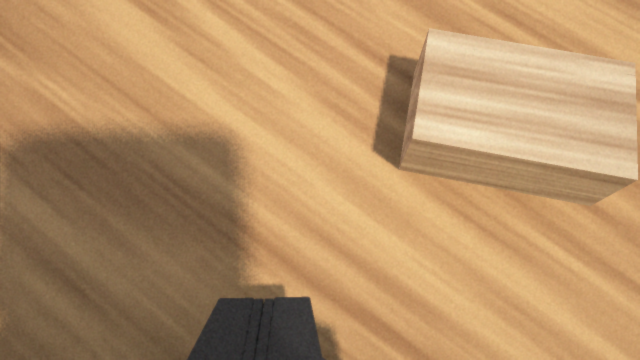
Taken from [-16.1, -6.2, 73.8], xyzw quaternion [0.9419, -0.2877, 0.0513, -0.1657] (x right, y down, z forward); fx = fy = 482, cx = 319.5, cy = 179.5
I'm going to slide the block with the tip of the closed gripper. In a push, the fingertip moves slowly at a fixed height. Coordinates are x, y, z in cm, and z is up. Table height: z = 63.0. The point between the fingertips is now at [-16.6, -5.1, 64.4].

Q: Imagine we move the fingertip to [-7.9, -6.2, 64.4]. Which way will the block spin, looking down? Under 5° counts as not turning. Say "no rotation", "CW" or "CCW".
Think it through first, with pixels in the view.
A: The push goes from [265, 323] to [634, 133].
In the view, it goes mostly right.
The center of mass is at [511, 118]. Projected to the push's height, it's at [519, 109].
The push's line passes below the center of mass.
Pushing right, below the center of mass, turns it counterclockwise.
Answer: CCW

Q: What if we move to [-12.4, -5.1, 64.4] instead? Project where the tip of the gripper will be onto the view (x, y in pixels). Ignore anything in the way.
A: [441, 202]
